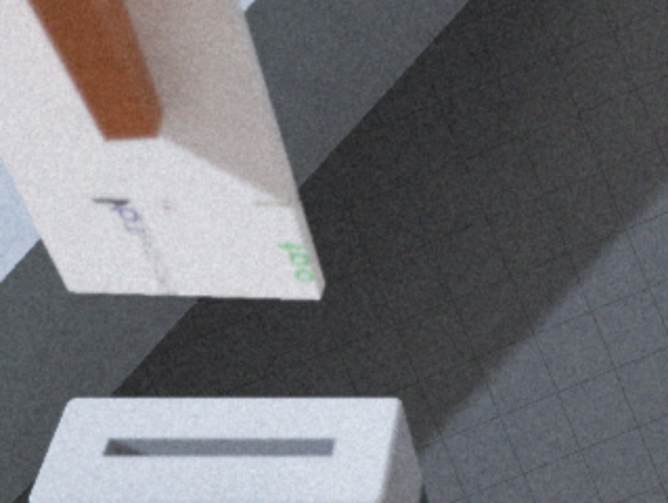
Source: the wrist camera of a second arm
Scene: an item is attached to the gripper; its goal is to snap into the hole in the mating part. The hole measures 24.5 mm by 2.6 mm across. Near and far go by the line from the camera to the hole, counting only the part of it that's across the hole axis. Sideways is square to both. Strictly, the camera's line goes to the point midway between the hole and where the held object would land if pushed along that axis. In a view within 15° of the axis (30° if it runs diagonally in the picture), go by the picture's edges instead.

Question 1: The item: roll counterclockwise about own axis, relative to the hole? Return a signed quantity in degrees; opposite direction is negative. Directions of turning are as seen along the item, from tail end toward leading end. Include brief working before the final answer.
Across its leading end, its midline runs from (73, 285) to (322, 293)
Matched to the hole, that would run from (71, 289) to (324, 289)
So it's rolled about 3° clockwise
Answer: -3
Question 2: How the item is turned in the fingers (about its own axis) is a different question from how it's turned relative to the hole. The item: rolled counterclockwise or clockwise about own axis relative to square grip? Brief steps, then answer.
Across its leading end, its midline runs from (73, 285) to (322, 293)
Square in the fingers, that would run from (68, 298) to (325, 280)
So it's rolled about 8° clockwise
Answer: clockwise
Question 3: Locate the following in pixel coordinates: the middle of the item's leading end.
(198, 289)
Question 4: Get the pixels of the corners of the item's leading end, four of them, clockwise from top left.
(77, 278), (325, 285), (320, 300), (69, 293)
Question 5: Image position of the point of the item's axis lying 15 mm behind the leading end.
(146, 160)
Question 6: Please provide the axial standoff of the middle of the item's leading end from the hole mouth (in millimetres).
21.2 mm
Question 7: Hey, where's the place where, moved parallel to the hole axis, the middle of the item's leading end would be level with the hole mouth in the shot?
(257, 433)
